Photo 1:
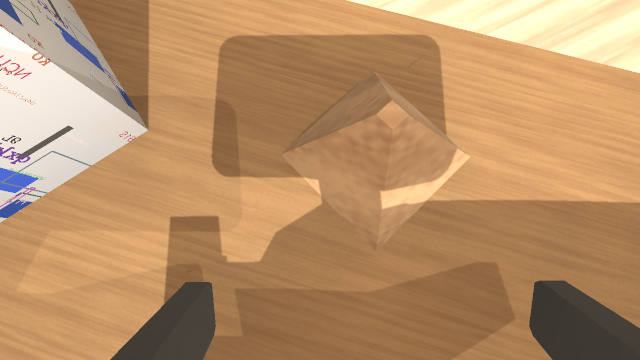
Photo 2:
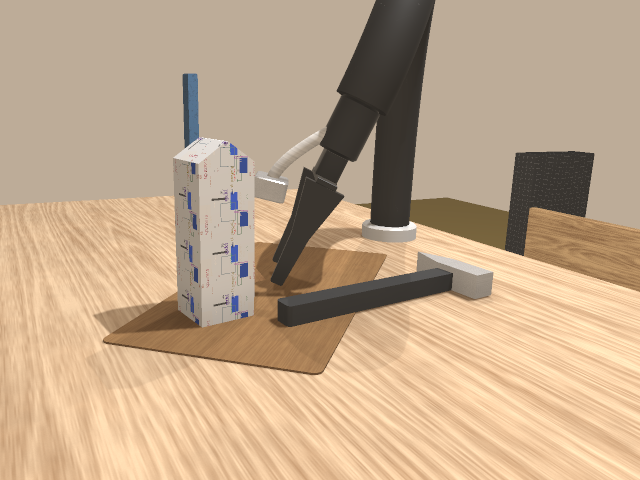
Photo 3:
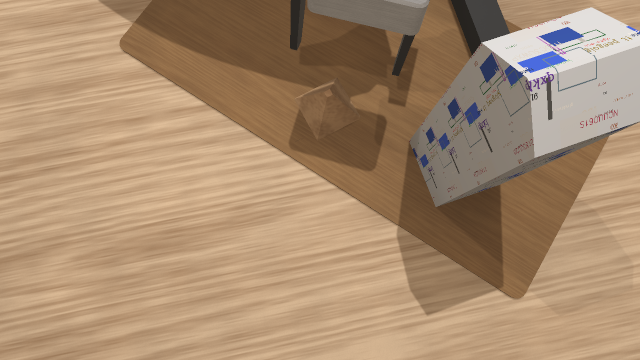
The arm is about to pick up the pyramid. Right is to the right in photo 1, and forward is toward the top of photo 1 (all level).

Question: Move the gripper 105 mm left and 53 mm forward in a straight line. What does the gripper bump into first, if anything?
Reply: The carton
